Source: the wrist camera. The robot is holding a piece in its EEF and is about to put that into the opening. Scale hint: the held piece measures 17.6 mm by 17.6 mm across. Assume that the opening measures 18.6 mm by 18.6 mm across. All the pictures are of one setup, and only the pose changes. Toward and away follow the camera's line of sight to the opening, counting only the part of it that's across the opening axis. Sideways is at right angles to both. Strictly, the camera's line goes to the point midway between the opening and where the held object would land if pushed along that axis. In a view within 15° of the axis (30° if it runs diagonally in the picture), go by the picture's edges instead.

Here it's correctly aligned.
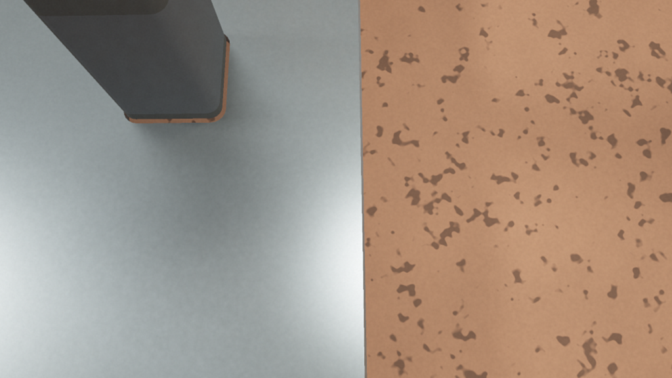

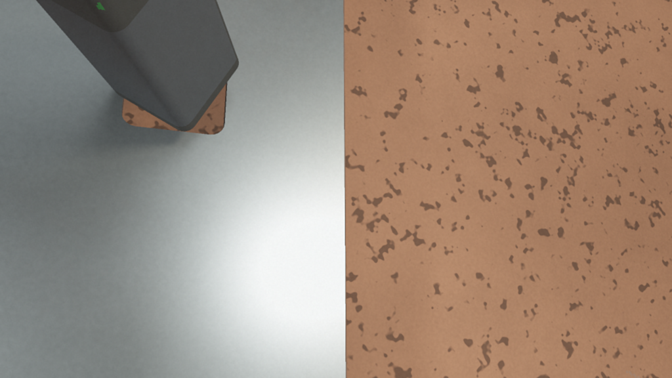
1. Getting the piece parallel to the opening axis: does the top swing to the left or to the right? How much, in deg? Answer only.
19 degrees right
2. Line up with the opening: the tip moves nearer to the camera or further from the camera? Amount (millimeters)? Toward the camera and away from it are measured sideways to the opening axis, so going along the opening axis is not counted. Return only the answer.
0.0 mm
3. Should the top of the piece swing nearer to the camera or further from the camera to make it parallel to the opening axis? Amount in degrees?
0 degrees
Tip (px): [177, 74]
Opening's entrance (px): [177, 85]
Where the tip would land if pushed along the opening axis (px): [176, 84]
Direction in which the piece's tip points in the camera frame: [0.02, 0.30, 0.95]

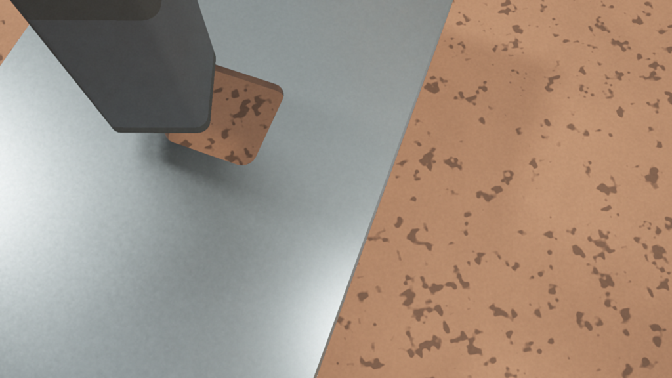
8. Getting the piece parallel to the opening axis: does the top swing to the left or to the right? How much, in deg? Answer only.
0 degrees
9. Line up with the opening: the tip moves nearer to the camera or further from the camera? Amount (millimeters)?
4.9 mm nearer
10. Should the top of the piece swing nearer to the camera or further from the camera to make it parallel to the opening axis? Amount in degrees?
1 degree further
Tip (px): [164, 89]
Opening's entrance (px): [225, 112]
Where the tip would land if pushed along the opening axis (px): [174, 108]
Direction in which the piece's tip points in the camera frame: [-0.01, 0.36, 0.93]

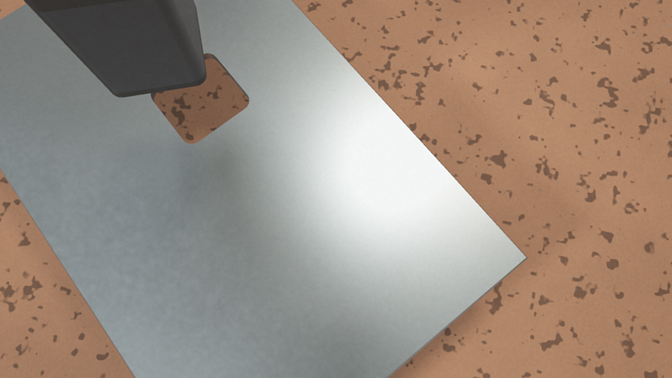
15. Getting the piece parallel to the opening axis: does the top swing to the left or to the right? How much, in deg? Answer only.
1 degree left
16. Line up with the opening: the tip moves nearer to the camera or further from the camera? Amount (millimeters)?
3.9 mm further
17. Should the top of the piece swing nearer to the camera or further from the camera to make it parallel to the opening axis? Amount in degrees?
8 degrees further
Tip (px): [153, 47]
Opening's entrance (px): [199, 97]
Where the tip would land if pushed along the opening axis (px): [196, 115]
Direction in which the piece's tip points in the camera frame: [-0.06, 0.19, 0.98]

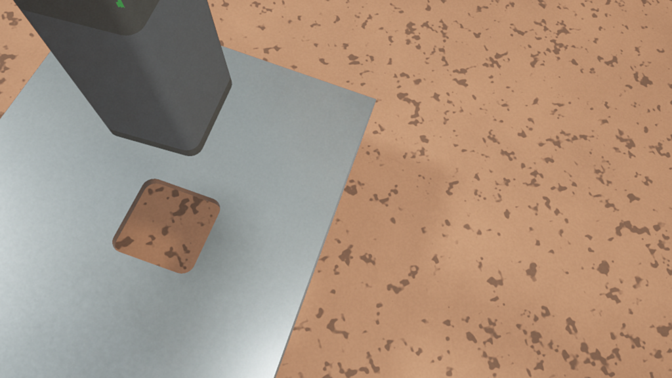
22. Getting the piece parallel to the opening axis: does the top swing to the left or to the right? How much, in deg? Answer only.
7 degrees right
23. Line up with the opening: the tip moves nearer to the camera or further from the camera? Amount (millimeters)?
8.5 mm nearer
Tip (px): [172, 104]
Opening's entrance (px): [167, 224]
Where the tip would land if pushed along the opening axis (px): [191, 180]
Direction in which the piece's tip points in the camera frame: [0.01, 0.42, 0.91]

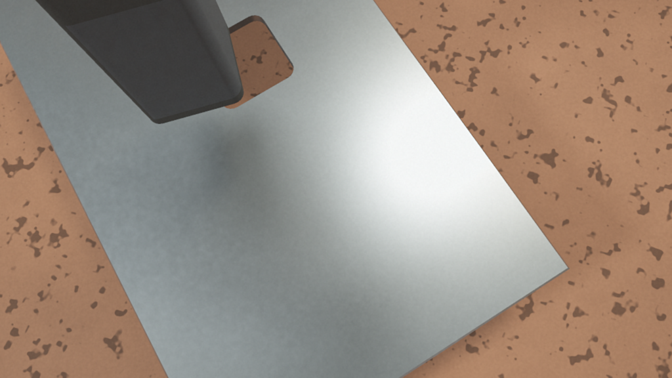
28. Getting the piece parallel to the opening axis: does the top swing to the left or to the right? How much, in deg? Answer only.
0 degrees
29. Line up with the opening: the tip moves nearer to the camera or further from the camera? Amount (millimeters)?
10.3 mm further
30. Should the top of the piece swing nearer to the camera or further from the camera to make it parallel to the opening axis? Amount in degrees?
2 degrees nearer
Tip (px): [189, 71]
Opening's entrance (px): [242, 60]
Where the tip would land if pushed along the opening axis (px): [220, 118]
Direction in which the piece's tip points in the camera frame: [0.07, 0.28, 0.96]

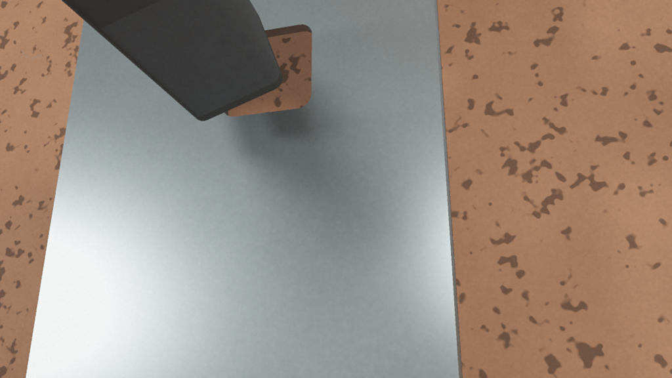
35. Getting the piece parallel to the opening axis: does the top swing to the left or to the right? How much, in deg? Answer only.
2 degrees left
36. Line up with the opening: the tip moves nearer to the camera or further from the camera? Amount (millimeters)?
0.7 mm further
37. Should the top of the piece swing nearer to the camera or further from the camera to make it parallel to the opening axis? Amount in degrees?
4 degrees further
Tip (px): [226, 64]
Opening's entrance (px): [267, 70]
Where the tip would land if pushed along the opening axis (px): [248, 89]
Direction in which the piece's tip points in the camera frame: [0.19, 0.26, 0.95]

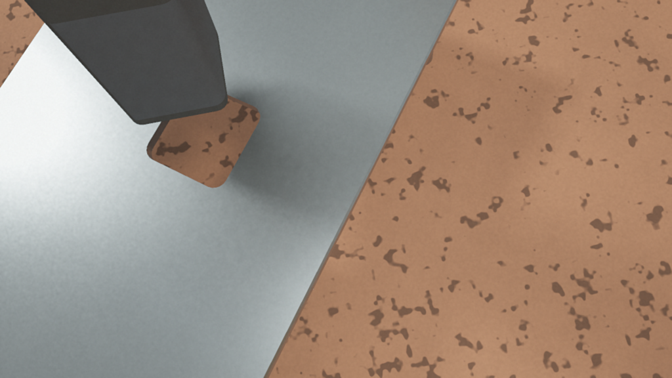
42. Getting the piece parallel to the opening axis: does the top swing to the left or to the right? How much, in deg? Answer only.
5 degrees left
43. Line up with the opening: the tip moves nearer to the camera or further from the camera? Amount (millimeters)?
6.0 mm nearer
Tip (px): [175, 74]
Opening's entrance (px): [203, 132]
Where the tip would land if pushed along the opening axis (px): [198, 102]
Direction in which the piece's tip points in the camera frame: [0.02, 0.30, 0.95]
